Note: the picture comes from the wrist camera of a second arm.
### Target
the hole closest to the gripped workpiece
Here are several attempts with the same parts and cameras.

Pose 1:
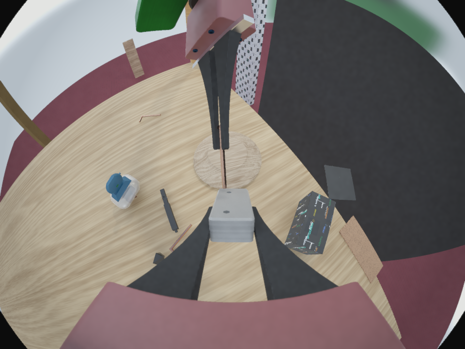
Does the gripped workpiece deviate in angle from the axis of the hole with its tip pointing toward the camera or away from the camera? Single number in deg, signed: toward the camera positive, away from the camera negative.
1

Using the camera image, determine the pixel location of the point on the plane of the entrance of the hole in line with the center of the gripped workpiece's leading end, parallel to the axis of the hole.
(224, 190)

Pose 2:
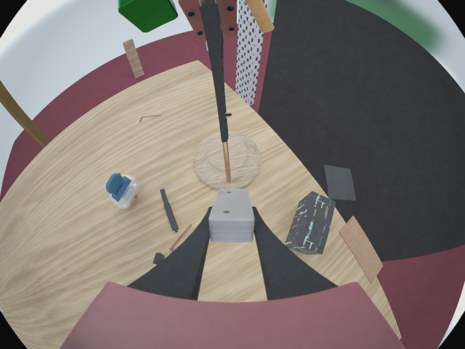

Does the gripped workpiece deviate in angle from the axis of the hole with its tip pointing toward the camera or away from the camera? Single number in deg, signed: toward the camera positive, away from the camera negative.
-9

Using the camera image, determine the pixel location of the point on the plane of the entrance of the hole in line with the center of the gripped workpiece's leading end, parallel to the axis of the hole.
(229, 193)

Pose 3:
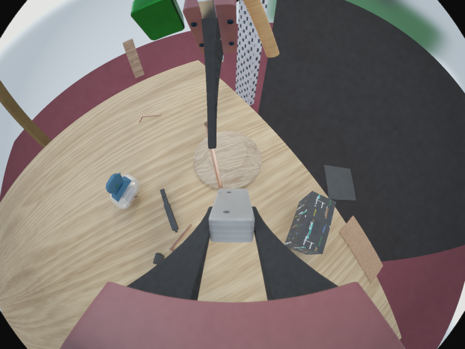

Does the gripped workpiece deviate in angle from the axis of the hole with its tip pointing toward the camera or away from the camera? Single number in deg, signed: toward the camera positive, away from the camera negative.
-7

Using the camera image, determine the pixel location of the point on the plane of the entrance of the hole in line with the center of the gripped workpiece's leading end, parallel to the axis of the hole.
(220, 192)

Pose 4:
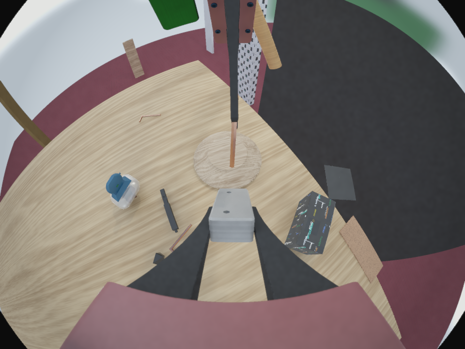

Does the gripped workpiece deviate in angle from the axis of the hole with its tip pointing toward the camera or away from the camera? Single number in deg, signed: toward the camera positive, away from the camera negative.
-27

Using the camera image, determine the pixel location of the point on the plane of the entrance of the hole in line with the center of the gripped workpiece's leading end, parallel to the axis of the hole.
(231, 194)

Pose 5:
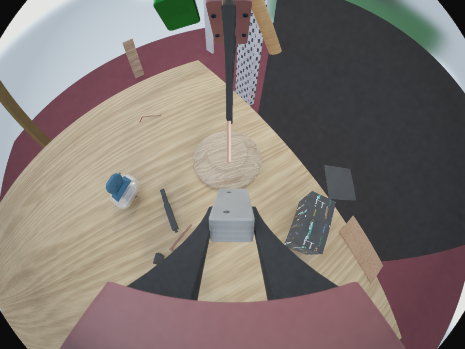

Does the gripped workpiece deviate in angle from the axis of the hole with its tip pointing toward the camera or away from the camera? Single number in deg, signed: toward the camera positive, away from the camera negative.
0

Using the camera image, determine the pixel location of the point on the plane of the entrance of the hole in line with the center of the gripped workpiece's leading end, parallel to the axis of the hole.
(229, 192)

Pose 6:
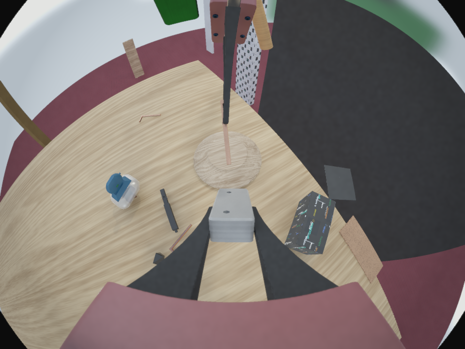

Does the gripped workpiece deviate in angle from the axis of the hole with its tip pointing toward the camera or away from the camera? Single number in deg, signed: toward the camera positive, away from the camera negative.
8

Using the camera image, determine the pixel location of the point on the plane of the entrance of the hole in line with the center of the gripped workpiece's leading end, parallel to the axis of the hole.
(229, 192)

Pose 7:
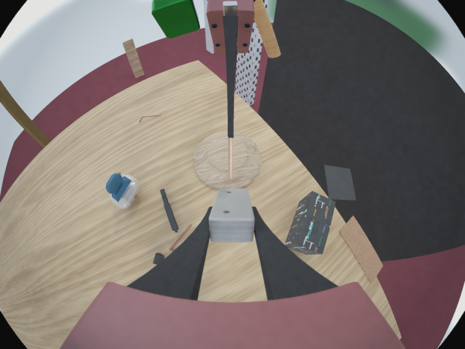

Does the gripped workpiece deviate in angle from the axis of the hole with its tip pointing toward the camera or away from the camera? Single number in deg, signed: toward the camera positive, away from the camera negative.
0

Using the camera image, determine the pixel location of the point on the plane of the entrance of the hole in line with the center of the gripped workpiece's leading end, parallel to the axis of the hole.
(230, 192)

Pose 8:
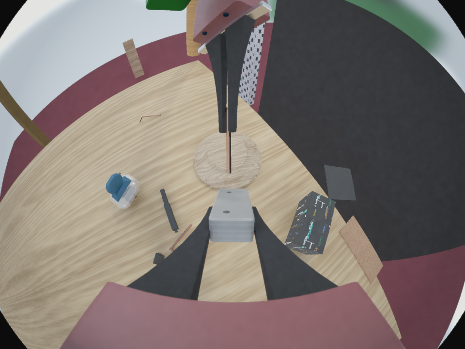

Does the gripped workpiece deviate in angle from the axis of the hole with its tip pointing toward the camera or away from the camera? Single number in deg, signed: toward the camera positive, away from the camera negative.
0

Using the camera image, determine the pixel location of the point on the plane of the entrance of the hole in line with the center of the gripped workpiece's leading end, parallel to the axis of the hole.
(229, 192)
